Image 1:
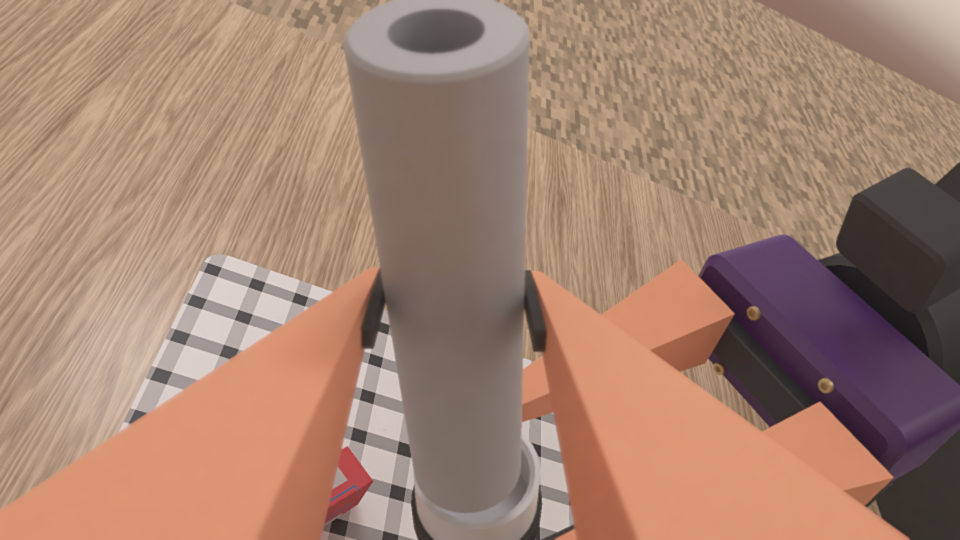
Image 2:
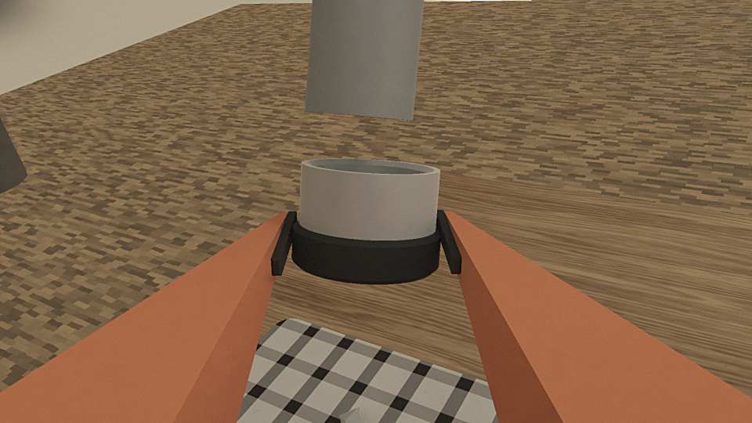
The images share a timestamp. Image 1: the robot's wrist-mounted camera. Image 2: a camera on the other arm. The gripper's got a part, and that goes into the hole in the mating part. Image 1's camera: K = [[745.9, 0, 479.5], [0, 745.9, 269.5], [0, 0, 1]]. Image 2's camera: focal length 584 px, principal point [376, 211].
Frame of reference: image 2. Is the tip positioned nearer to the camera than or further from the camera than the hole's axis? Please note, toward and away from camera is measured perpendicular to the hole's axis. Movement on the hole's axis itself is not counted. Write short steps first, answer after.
Image 2: tip at [359, 115], hole at [370, 165]
Image 1: tip at [467, 463], hole at [476, 469]
Let g be the gap along the axis, d the offset away from image 2's camera, and s the offset to the right in image 2
s ≈ -3.6 mm
In image 2 it looks 12.1 mm out along the axis: 0.99 g + 0.1 d = 12.1
In image 1 it looks -2.4 mm across the axis (right is positive): -0.88 d - 0.48 s = -2.4
Solving: g = 11.7 mm, d = 4.7 mm
Answer: further

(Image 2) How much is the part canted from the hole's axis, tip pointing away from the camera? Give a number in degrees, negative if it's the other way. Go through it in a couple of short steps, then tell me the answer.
If it were straight, the part would be seen about 89° from end-on
It's seen about 90° from end-on
Its back end leans 90 - 89 = 1° further from the camera, so its tip points nearer to the camera
Answer: -1

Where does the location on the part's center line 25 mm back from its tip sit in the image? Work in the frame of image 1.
[462, 403]

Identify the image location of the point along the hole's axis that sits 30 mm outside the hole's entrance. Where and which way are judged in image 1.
[477, 402]

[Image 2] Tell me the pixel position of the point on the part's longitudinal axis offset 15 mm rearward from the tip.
[364, 53]

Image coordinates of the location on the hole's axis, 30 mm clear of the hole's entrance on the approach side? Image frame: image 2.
[378, 38]

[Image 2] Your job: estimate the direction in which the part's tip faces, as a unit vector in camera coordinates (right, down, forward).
[-0.09, 0.98, 0.16]

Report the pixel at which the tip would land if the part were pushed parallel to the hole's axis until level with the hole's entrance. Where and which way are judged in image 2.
[356, 163]

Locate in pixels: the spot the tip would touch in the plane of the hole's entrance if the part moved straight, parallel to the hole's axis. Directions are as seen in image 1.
[467, 487]

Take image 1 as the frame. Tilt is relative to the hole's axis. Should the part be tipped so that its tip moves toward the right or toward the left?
Its tip should move toward the left.

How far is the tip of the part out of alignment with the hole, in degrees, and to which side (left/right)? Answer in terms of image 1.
2 degrees, right
